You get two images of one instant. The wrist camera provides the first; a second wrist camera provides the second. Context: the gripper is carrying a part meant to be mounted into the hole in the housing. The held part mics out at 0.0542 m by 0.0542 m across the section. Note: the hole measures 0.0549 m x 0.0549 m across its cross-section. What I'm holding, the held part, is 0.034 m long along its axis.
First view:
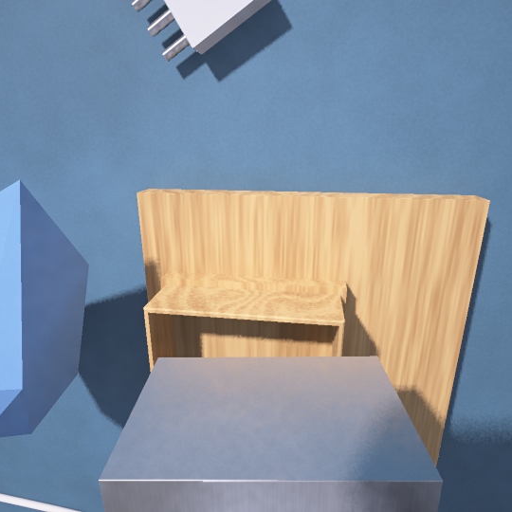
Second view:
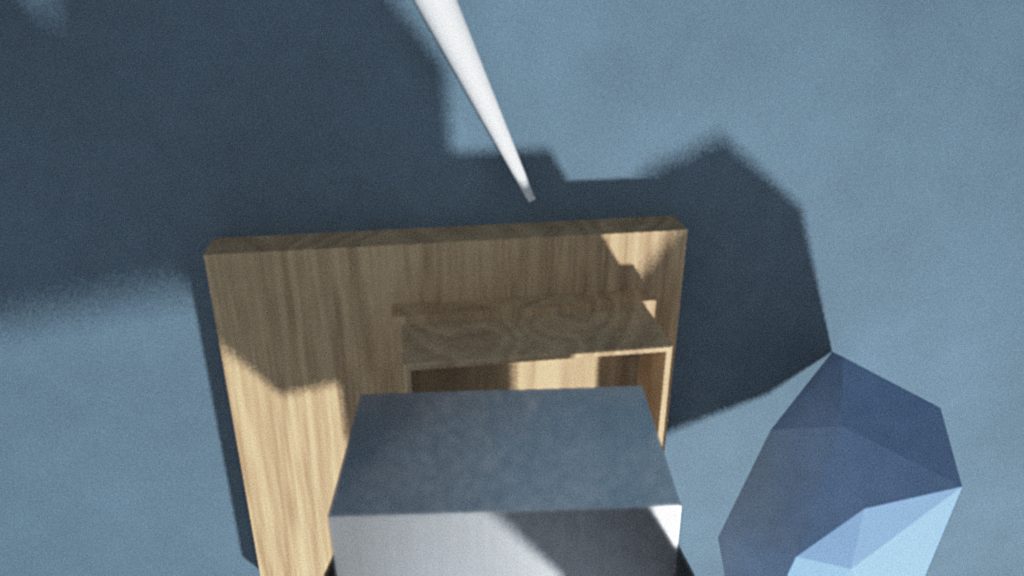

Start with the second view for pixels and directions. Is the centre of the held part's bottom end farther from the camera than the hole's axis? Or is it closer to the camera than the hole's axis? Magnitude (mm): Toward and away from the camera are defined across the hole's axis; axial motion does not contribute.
4.4 mm closer
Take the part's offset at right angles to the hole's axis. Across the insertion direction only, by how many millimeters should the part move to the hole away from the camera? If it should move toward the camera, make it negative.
+4.4 mm
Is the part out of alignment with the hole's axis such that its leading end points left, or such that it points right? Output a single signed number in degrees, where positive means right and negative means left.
7
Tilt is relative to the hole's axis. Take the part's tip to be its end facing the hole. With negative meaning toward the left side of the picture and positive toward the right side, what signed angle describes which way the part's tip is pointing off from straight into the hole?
+7°
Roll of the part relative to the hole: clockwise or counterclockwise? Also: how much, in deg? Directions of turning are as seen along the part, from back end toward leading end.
1° counterclockwise
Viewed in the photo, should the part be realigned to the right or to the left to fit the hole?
Right
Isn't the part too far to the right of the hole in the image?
No
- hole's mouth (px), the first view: (241, 399)
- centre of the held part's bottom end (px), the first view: (268, 443)
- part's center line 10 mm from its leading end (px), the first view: (268, 476)
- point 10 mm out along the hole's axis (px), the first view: (234, 423)
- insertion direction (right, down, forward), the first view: [0.15, -0.31, 0.94]
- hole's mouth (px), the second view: (539, 466)
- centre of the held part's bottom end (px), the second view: (504, 500)
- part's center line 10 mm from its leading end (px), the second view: (505, 534)
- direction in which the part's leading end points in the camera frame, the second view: [-0.03, -0.43, 0.90]
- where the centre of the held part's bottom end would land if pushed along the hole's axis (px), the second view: (496, 461)
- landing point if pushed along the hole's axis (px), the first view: (273, 409)
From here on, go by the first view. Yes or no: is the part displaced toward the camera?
No
